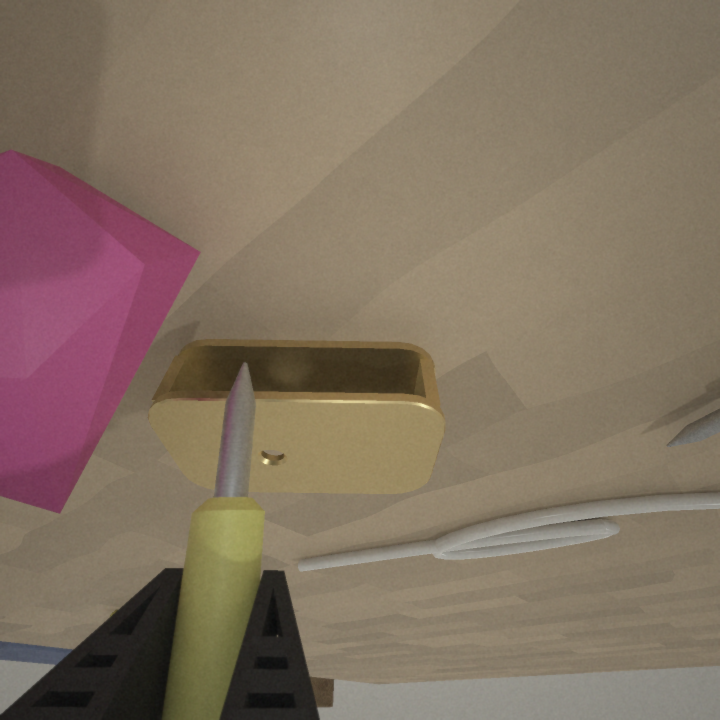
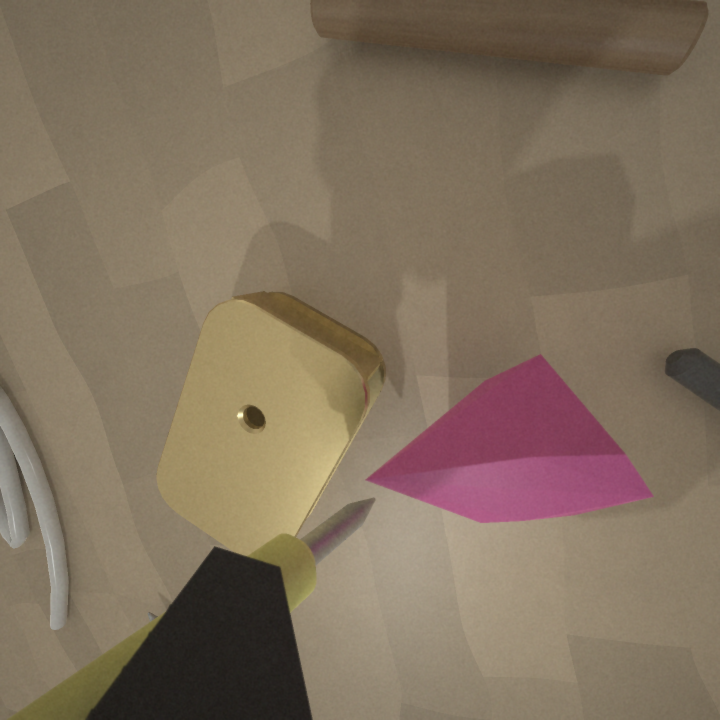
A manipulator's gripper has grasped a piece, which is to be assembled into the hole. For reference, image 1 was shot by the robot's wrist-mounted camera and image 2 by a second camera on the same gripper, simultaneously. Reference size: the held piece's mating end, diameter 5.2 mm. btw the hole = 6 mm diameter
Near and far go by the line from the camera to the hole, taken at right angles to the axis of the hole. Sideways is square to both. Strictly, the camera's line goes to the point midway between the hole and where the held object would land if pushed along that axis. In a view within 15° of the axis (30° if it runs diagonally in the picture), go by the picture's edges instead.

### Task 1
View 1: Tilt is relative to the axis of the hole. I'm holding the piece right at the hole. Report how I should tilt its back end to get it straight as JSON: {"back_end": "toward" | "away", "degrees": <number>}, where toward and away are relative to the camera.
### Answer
{"back_end": "toward", "degrees": 18.0}
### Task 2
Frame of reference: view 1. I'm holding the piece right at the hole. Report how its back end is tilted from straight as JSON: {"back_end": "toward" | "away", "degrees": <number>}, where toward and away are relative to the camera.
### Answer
{"back_end": "away", "degrees": 18.0}
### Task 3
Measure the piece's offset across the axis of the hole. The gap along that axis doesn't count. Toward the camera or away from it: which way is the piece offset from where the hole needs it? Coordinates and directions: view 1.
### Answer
Toward
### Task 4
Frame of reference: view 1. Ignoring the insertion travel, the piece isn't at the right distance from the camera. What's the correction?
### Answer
Move it farther from the camera.
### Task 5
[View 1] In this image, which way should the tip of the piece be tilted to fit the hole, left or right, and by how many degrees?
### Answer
Right, 8.9 degrees
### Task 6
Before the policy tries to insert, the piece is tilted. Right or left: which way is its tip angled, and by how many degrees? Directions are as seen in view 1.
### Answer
Left, 8.9 degrees
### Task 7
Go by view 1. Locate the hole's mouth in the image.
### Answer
x=272, y=457
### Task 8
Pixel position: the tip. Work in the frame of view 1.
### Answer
x=245, y=363
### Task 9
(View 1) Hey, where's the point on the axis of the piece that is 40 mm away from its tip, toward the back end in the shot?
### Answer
x=217, y=620
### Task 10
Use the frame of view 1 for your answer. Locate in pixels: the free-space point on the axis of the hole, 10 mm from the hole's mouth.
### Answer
x=264, y=495
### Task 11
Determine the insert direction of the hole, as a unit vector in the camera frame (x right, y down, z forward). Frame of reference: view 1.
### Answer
[0.01, -0.70, 0.71]
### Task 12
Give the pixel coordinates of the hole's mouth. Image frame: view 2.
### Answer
x=251, y=419
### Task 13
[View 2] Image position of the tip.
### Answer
x=374, y=499
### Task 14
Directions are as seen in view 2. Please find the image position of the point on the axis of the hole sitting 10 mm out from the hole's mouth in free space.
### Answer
x=226, y=438
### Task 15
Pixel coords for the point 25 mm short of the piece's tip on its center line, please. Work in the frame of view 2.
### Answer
x=296, y=561
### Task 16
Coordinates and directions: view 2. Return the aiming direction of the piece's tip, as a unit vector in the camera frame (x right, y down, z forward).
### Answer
[0.57, -0.12, 0.81]
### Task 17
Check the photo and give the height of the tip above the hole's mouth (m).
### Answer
0.0003 m
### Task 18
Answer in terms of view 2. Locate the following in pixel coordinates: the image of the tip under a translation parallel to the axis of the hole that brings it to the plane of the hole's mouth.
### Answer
x=374, y=498
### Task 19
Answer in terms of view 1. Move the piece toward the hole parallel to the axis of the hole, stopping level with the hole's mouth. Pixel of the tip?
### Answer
x=245, y=362
